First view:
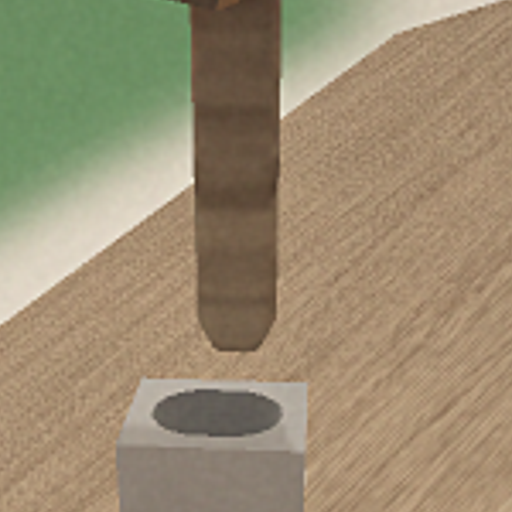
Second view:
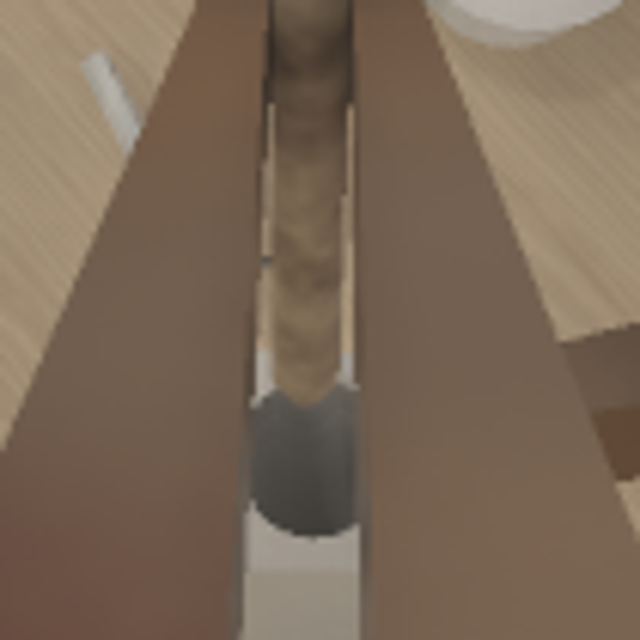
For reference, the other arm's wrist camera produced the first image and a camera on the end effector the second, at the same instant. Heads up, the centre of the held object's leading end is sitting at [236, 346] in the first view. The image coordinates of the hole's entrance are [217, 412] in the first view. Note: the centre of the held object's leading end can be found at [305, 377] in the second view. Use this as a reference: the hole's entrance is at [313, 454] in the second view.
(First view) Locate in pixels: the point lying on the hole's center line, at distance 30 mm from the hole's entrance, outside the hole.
[214, 188]
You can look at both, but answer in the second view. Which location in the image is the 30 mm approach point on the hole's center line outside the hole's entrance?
[316, 265]
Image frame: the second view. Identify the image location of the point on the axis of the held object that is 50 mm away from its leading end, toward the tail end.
[310, 12]
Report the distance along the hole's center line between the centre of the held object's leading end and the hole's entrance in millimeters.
9.2 mm
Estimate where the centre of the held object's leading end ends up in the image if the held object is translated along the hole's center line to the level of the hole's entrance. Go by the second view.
[304, 431]
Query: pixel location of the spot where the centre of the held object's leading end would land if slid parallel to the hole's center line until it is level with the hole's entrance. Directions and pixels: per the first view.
[236, 409]
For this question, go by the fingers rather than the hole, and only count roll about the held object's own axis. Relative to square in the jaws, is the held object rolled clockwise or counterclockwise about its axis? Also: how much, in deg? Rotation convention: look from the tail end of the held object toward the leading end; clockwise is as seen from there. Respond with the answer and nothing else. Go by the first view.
0 deg
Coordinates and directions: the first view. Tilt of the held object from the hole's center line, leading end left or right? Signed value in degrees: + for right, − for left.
0
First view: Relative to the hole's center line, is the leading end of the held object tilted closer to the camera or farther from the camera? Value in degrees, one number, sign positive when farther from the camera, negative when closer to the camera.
0
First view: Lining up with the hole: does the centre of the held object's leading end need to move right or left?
left
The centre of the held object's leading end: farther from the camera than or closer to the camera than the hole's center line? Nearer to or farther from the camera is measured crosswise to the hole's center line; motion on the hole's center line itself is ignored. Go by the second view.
farther
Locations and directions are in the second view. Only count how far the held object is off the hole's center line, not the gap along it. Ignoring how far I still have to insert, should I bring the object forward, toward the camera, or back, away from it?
I should bring it forward.
